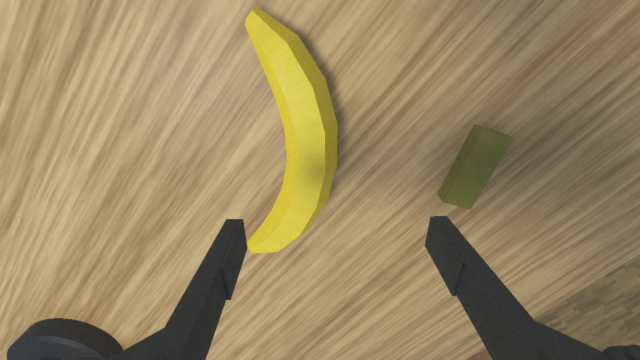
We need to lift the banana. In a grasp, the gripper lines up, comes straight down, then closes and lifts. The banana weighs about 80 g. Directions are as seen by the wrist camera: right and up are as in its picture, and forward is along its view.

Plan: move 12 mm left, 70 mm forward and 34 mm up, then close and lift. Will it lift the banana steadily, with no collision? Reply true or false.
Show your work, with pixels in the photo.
Open fingertips: (256, 160) and (367, 158)
Their height above the table: 10 mm
Way in: clear.
The fingers overlap it by 17 mm from their tips.
Width at the pads: 32 mm
Once gripped, the pads press on it about 5° from head-on.
Weight: about 80 g
Center of mass: (297, 160), 9 mm horizontally from the middle of where it's gripped
The pads can hold that.
Answer: true
